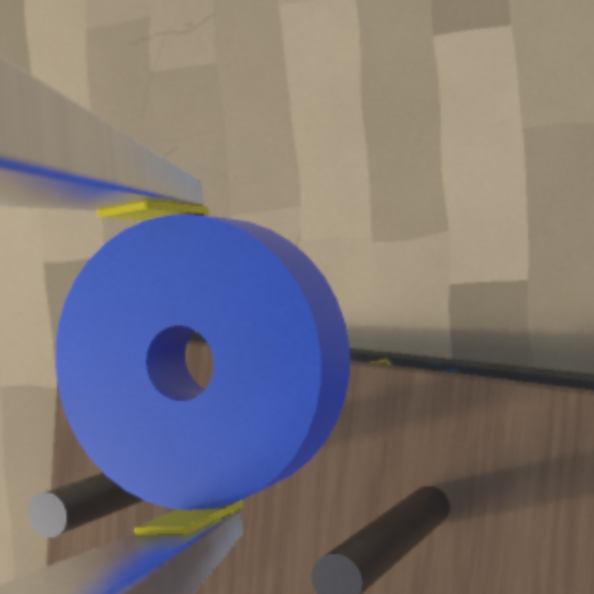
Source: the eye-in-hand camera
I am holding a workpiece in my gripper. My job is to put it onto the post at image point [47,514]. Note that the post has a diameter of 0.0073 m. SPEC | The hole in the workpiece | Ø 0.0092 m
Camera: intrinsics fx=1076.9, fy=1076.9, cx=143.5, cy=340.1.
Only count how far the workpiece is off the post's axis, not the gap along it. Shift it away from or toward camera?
Away
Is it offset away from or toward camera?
Toward
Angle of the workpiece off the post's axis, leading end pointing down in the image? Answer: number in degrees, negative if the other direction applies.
0
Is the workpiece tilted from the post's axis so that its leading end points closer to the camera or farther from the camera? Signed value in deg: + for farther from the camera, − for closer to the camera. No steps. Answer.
0
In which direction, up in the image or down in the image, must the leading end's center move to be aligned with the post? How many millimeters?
15 mm down
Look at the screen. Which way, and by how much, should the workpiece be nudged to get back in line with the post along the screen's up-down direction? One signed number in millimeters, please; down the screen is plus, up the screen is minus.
+15 mm
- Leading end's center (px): [217, 356]
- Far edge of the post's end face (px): [29, 519]
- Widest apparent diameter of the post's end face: 46 px
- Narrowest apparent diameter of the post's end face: 37 px
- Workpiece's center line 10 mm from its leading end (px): [182, 362]
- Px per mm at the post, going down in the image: 6.3
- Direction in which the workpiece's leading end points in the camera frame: [0.48, -0.06, 0.88]
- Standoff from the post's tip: 14 mm
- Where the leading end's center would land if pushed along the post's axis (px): [259, 349]
